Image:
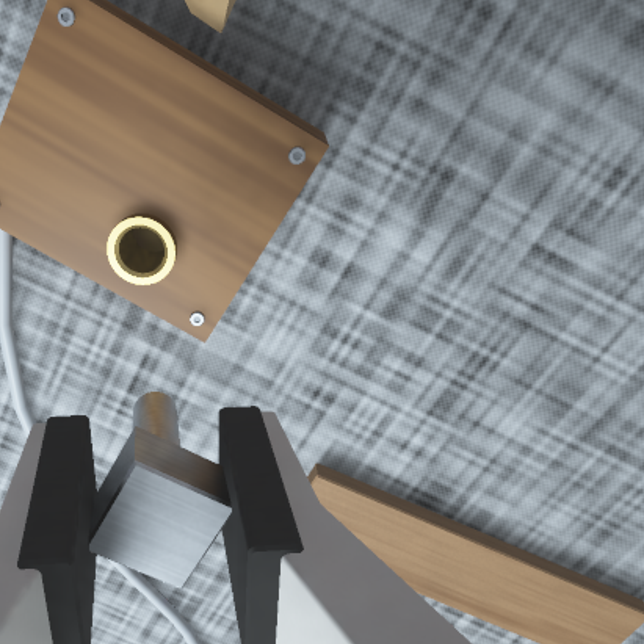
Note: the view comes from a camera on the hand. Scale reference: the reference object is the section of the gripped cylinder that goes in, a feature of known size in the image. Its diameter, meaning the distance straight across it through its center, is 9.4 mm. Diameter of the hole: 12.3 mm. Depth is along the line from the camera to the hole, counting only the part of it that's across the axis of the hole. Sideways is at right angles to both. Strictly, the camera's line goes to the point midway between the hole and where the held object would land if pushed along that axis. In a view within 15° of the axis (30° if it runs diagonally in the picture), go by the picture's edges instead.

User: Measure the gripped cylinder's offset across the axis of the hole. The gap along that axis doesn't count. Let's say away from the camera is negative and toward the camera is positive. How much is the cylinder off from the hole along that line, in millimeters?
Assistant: -15.0 mm

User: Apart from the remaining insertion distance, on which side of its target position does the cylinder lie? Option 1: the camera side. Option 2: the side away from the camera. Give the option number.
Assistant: 2

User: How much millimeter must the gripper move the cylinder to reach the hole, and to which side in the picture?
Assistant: 18.5 mm to the left

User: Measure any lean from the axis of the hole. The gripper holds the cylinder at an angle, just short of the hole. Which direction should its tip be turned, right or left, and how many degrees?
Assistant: Right, 8 degrees

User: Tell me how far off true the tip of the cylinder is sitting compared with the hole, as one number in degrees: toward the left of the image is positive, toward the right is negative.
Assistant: 8°

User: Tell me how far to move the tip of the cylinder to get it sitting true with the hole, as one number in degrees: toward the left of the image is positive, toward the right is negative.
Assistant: -8°

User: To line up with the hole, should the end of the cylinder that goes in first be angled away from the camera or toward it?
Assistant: toward

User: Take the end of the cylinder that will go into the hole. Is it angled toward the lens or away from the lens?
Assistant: Away from the lens

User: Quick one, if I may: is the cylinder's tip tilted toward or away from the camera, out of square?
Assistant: Away
